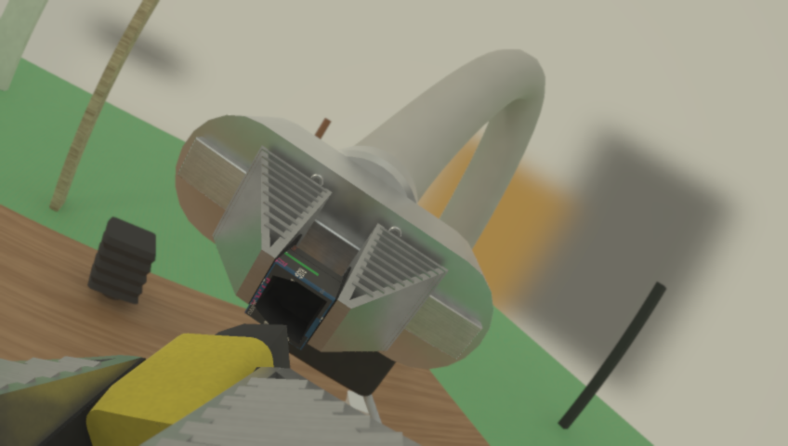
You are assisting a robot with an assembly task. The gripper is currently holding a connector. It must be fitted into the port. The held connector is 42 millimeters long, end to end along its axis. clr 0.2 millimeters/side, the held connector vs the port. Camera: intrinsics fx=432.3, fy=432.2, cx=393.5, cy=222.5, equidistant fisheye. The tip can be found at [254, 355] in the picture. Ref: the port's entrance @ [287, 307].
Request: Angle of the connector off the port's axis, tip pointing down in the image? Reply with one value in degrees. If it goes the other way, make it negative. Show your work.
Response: Tip at [254, 355]
10 mm back along its center line: [238, 376]
If it were straight, that would be at [239, 377]
The difference has a component of 1.1 px up in the image
At about 4.91 px/mm, that's 1.1 / 4.91 = 0.2 mm
Its tail end leans asin(0.2 / 10) = 1° that way, so its tip points down in the image
Final answer: 1
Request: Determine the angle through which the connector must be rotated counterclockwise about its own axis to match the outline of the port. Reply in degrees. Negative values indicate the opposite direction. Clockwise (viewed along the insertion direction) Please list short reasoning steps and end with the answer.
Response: Across its tip, its midline runs from [221, 353] to [289, 357]
Matched to the port, that would run from [225, 334] to [285, 375]
So it's rolled about 35° counterclockwise
Final answer: -35
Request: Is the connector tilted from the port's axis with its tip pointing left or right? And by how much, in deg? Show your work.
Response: Tip at [254, 355]
10 mm back along its center line: [238, 376]
If it were straight, that would be at [239, 377]
The difference has a component of 1.4 px left
At about 5.17 px/mm, that's 1.4 / 5.17 = 0.3 mm
Its tail end leans asin(0.3 / 10) = 2° that way, so its tip points right
Final answer: Right, 2°
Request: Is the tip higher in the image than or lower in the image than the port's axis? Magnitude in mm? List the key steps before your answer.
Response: Tip at [254, 355], port at [287, 307]
Gap along the axis ≈ 24.6 mm
Pushed straight in, it lands at [281, 316]
Its miss has a component of 9.2 px down in the image
Scale that way ≈ 3.74 px/mm
Offset = 9.2 / 3.74 = 2.5 mm
Final answer: Lower, 2.5 mm
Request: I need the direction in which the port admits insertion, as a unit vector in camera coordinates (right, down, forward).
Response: [-0.02, -0.12, 0.99]
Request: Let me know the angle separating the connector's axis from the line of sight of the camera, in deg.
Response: 30°
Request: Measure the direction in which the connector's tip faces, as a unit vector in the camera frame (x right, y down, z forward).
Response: [0.01, -0.10, 1.00]
